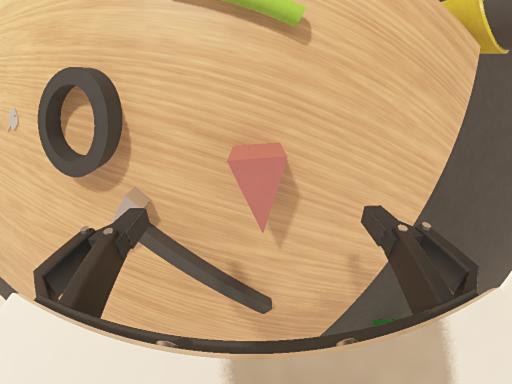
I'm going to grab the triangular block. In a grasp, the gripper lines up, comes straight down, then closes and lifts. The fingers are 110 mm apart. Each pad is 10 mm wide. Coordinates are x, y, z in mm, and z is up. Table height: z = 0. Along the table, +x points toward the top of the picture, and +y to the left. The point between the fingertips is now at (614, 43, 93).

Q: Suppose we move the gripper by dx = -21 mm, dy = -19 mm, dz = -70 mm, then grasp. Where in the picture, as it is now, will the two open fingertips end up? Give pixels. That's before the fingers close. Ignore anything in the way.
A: (210, 194) and (341, 192)

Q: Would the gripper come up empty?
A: No.

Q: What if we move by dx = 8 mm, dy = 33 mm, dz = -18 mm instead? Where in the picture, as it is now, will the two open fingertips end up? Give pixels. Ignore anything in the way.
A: (114, 188) and (296, 185)

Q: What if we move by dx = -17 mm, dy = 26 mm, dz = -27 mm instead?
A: (137, 216) and (302, 217)

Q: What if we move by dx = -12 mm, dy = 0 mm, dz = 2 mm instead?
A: (152, 236) and (358, 234)

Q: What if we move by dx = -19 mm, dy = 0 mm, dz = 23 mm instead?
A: (141, 274) and (370, 271)

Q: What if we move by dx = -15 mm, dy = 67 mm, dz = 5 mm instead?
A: (69, 235) and (231, 247)

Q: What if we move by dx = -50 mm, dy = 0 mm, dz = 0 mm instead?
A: (169, 282) and (341, 281)

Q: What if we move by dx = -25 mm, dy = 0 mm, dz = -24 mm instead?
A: (171, 229) and (338, 228)
